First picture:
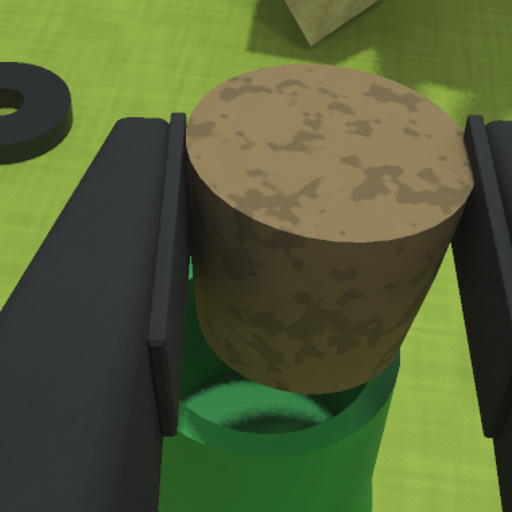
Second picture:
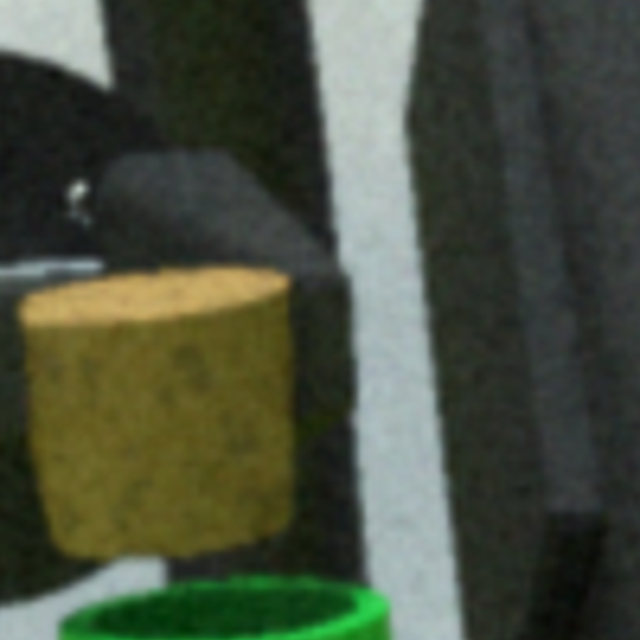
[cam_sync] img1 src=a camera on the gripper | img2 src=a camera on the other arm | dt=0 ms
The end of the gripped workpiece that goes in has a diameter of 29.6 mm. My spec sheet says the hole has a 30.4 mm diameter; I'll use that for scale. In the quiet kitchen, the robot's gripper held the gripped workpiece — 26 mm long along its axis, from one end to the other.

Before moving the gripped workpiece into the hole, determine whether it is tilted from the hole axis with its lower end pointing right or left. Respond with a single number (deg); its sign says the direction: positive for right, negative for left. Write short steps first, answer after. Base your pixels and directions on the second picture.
Lower end at [172, 528]
20 mm back along its center line: [152, 353]
If it were straight, that would be at [157, 351]
The difference has a component of 5.7 px left
At about 9.01 px/mm, that's 5.7 / 9.01 = 0.6 mm
Its rear end leans asin(0.6 / 20) = 2° that way, so its lower end points right
Answer: 2

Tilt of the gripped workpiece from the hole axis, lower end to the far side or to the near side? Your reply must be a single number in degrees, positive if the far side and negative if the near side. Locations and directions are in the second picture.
3

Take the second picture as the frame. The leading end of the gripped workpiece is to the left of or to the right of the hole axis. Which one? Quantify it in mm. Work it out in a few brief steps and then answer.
Lower end at [172, 528], hole at [222, 613]
Gap along the axis ≈ 9.6 mm
Pushed straight in, it lands at [179, 613]
Its miss has a component of 43.7 px left
Scale that way ≈ 8.97 px/mm
Offset = 43.7 / 8.97 = 4.9 mm
Answer: left, 4.9 mm

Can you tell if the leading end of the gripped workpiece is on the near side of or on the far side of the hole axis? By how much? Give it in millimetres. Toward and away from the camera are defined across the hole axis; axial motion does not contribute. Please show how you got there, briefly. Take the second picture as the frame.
The second picture: lower end at [172, 528], hole at [222, 613]
The first picture: lower end at [301, 311], hole at [264, 339]
Let g be the gap along the axis, d the offset away from the second picture's camera, and s the offset to the right in the second picture
s ≈ -4.9 mm
In the second picture it looks 9.8 mm out along the axis: 0.98 g + 0.2 d = 9.8
In the first picture it looks 3.9 mm out along the axis: 0.63 g - 0.75 d + 0.19 s = 3.9
Solving: g = 9.7 mm, d = 1.7 mm
Answer: far side, 1.7 mm
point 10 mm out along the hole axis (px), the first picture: [268, 290]
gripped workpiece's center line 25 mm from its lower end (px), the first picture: [329, 154]
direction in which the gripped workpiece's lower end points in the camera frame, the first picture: [-0.10, 0.72, 0.68]
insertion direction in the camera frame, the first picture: [-0.05, 0.69, 0.72]
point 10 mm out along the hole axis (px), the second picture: [215, 524]
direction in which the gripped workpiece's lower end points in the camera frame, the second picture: [0.12, 0.98, 0.13]
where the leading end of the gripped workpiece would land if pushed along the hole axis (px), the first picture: [295, 358]

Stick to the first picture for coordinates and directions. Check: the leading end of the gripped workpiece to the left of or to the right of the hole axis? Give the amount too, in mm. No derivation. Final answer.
right, 4.4 mm

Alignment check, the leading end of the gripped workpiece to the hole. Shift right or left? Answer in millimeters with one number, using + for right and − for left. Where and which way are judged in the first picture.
-4.4

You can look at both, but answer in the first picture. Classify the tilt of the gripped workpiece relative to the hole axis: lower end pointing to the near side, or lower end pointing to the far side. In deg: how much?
near side, 3°
